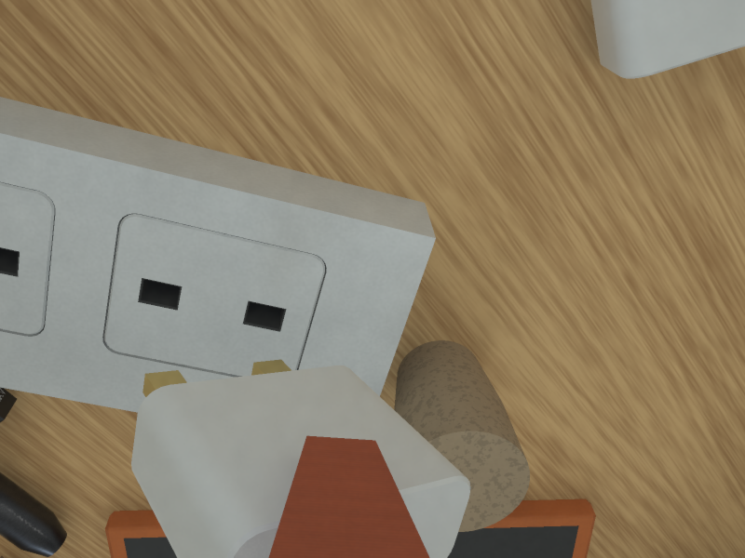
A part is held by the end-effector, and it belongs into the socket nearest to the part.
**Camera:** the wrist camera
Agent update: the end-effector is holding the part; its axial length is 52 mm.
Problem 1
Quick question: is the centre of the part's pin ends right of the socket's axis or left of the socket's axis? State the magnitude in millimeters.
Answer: Right, 3.8 mm

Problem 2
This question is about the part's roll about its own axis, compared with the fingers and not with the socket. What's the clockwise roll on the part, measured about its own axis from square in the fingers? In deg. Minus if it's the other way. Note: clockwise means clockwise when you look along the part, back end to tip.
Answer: 8

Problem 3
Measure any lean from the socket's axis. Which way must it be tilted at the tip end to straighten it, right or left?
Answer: right

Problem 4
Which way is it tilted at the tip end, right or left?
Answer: left

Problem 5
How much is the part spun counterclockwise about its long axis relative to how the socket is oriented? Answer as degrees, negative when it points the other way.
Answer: 1

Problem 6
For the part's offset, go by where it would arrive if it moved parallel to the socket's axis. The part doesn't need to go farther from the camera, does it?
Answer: No, it doesn't.

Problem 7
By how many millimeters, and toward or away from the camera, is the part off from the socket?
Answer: 5.8 mm away from the camera.

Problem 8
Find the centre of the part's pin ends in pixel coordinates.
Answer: (214, 373)

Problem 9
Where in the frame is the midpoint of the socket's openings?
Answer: (212, 305)

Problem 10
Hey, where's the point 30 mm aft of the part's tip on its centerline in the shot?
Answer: (285, 463)

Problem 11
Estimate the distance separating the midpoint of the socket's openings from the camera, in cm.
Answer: 15.6 cm

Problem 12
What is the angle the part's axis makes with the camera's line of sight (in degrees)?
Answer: 39 degrees

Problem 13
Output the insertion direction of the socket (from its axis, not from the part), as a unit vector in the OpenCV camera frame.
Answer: [-0.05, -0.47, 0.88]

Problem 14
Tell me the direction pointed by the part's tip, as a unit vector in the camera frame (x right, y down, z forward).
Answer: [-0.55, -0.40, 0.73]

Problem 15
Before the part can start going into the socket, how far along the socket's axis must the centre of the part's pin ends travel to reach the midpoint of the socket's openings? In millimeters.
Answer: 15.4 mm

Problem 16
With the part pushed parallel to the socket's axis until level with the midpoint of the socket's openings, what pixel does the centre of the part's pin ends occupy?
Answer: (224, 332)
